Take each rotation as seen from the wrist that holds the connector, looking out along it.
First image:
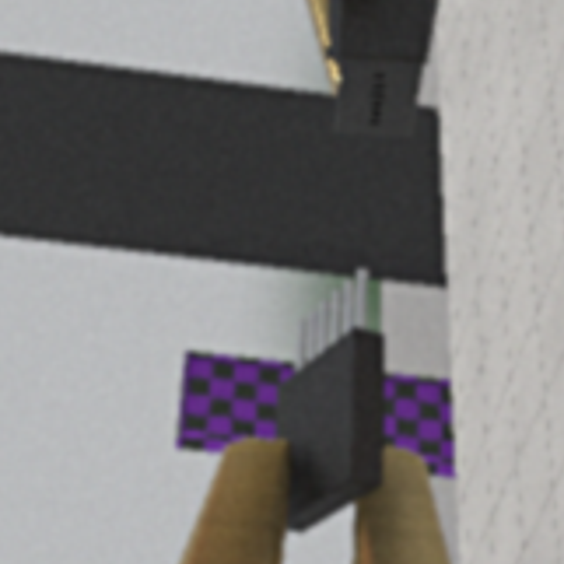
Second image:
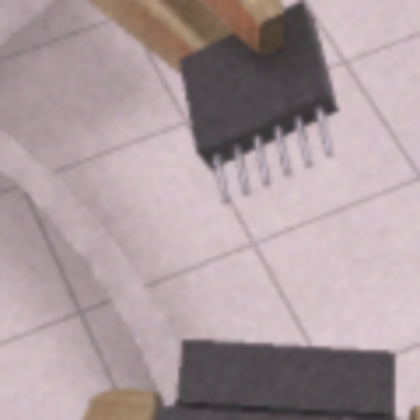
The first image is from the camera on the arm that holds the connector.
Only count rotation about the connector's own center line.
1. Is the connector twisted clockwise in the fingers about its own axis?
yes
